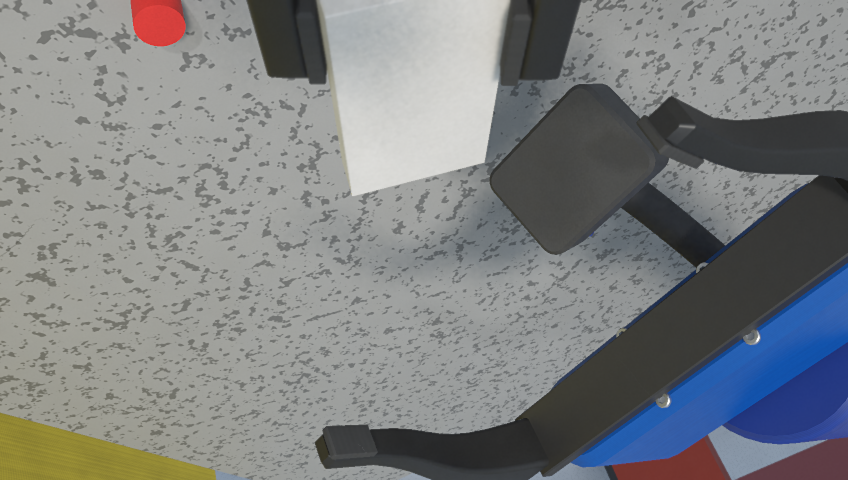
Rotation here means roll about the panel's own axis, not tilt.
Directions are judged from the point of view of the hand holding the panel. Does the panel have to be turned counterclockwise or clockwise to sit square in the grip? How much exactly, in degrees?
Clockwise, 17°
